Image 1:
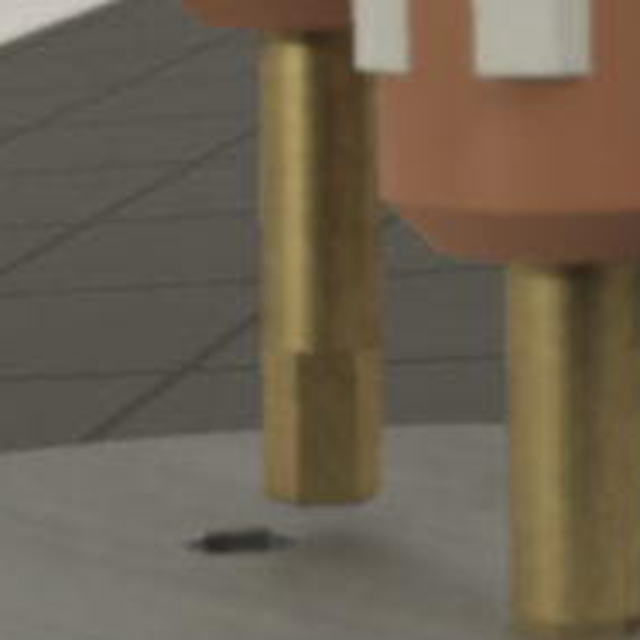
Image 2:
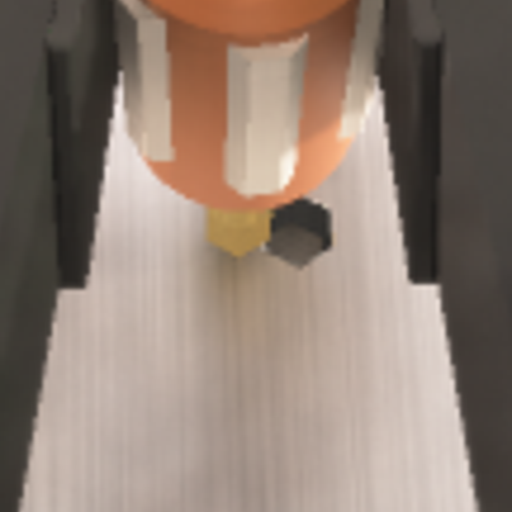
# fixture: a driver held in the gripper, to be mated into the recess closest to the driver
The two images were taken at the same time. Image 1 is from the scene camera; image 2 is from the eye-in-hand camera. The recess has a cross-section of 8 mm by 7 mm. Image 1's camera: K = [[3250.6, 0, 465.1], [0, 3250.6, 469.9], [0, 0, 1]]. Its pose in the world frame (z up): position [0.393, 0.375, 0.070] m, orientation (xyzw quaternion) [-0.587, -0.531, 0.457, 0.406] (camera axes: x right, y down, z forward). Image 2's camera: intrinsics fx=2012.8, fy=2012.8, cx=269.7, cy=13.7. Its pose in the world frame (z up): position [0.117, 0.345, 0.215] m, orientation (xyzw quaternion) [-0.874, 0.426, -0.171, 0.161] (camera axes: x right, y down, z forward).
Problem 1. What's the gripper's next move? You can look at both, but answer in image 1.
Turn the driver 2 deg counterclockwise, as seen from its rear end. Shift the driver 5.2 mm left and 3.7 mm towards the camera. Then guide it straight in.
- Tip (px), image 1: (323, 499)
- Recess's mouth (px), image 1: (242, 540)
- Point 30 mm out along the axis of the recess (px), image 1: (224, 60)
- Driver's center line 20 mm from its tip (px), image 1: (320, 186)
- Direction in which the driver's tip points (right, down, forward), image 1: [0.00, 0.99, 0.17]
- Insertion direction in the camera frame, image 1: [0.02, 0.98, 0.19]
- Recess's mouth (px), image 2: (297, 229)
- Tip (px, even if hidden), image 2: (238, 224)
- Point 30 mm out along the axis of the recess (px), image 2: (319, 121)
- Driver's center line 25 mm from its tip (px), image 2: (241, 135)
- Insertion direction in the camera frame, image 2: [-0.05, 0.43, 0.90]
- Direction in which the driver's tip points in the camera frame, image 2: [-0.03, 0.43, 0.90]
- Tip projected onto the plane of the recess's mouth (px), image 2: (237, 230)
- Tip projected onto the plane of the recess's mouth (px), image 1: (324, 526)
